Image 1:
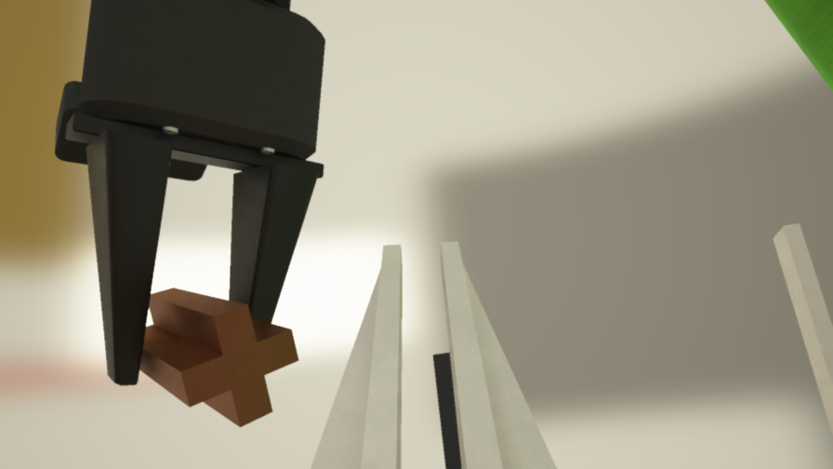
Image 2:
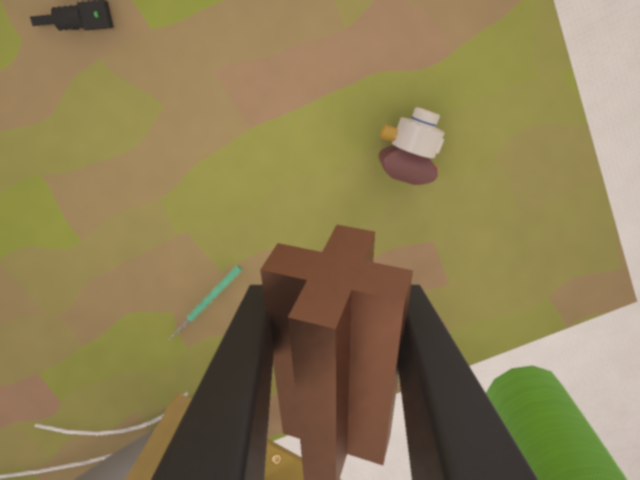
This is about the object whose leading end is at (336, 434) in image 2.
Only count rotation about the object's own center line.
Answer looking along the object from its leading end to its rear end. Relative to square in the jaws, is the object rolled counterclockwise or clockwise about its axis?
Counterclockwise

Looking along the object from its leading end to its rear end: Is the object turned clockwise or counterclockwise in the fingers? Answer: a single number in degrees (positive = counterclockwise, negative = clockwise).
+19

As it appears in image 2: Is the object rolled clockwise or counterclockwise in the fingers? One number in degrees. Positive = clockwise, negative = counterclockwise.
+19

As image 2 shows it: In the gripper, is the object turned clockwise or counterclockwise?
Clockwise
